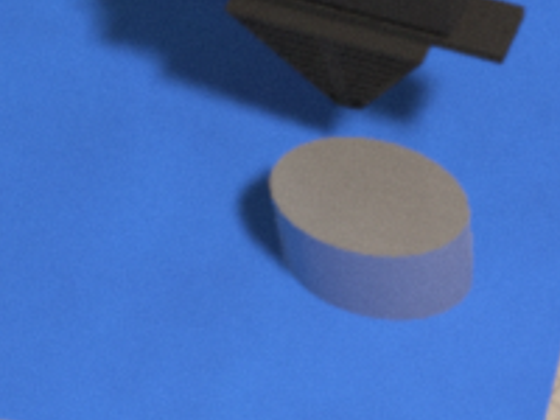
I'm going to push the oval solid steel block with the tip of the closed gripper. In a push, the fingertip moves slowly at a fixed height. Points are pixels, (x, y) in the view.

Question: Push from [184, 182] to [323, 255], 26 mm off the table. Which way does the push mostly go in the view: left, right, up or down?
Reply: right

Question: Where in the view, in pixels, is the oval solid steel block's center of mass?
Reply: [373, 228]

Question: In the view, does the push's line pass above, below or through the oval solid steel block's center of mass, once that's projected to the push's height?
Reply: Below it

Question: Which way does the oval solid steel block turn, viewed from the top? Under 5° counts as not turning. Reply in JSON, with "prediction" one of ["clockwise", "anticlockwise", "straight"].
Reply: {"prediction": "anticlockwise"}
